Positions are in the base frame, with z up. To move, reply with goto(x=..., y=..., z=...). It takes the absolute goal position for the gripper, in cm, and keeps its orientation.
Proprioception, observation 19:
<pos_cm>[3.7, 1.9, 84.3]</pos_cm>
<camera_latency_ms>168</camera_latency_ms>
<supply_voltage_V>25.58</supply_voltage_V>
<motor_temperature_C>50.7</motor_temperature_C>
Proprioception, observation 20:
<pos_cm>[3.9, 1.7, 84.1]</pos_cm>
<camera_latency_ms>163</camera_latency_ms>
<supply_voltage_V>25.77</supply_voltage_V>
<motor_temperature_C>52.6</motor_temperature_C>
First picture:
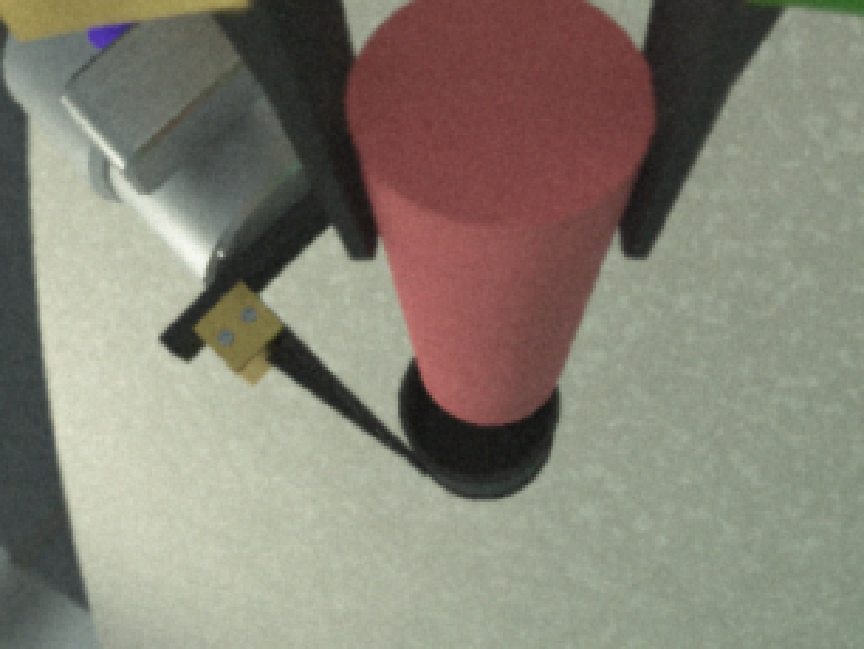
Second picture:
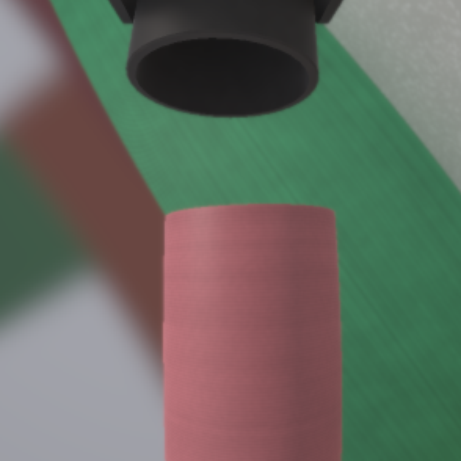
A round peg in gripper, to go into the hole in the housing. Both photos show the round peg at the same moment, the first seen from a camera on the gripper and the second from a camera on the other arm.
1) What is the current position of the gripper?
[3.9, 1.7, 84.1]
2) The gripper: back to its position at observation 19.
goto(x=3.7, y=1.9, z=84.3)
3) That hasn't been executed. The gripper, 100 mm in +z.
goto(x=3.9, y=1.7, z=94.1)
